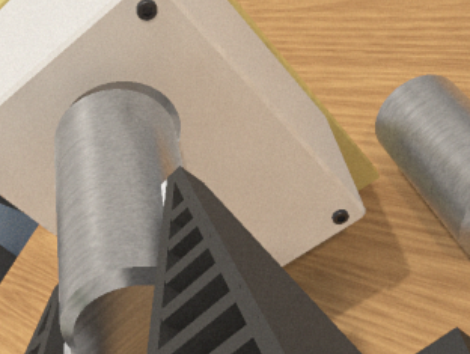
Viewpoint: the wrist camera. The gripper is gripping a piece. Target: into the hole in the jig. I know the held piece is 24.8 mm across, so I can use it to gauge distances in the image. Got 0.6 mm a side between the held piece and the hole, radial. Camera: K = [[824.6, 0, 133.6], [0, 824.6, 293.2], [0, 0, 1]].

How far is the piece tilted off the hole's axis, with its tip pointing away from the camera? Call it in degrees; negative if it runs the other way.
+1
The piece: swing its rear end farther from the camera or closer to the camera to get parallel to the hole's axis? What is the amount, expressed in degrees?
1 degree farther
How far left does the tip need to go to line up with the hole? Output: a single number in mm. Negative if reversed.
-1
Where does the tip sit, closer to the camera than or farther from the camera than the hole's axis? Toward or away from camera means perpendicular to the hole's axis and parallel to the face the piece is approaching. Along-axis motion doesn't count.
closer
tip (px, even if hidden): [114, 136]
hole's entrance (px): [121, 134]
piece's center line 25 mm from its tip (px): [124, 216]
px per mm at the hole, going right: 4.6
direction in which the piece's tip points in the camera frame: [-0.09, -0.71, 0.69]
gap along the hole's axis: 8 mm
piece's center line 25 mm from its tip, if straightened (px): [124, 217]
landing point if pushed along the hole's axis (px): [111, 113]
